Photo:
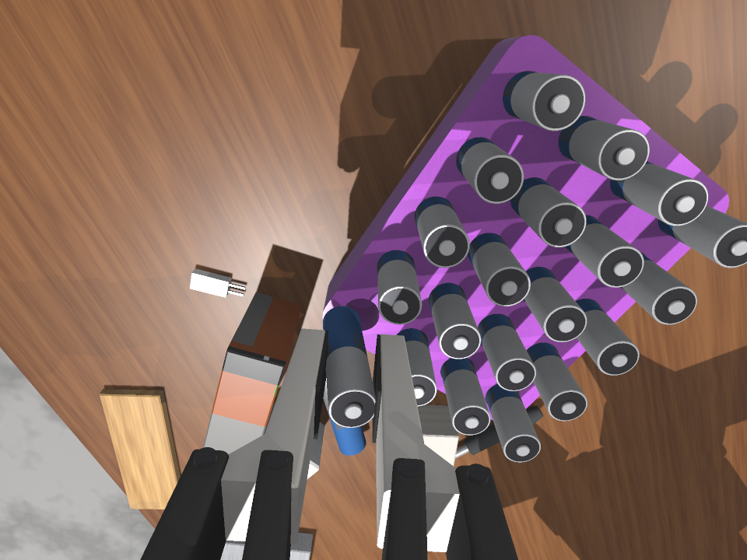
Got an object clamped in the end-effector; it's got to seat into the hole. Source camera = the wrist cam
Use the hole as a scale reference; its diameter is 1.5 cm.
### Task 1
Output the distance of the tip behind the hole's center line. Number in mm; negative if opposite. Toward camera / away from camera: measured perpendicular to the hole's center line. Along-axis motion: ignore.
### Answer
-1.3

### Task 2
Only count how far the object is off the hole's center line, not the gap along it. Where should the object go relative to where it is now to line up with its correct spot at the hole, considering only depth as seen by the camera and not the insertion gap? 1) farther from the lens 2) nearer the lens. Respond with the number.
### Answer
1

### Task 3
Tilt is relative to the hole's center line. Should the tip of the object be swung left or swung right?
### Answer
It should be swung right.

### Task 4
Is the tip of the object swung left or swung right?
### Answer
It's swung left.
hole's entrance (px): (360, 314)
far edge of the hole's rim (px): (359, 330)
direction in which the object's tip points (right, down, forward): [-0.13, -0.43, 0.89]
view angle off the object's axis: 31°
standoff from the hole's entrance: 8.9 mm
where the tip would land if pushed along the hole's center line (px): (342, 310)
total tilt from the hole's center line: 8°
